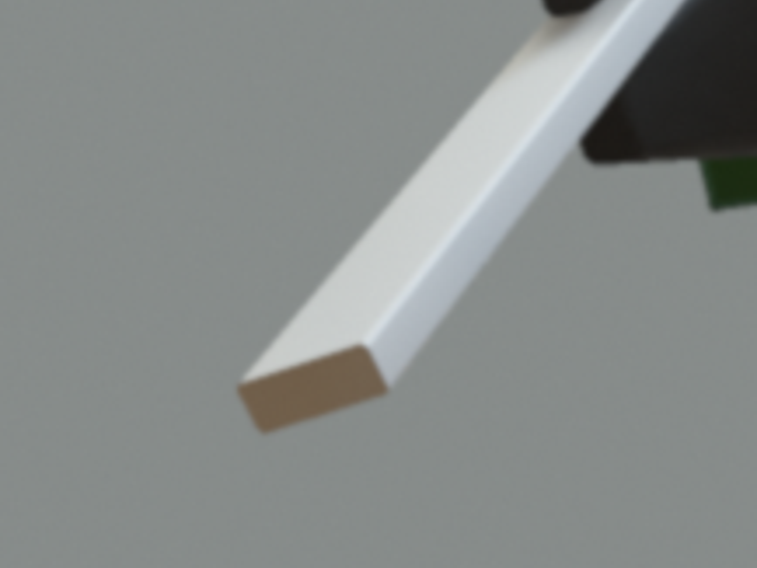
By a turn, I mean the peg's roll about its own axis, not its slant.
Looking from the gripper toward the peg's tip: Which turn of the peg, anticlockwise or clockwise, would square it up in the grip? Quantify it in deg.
Anticlockwise, 12°
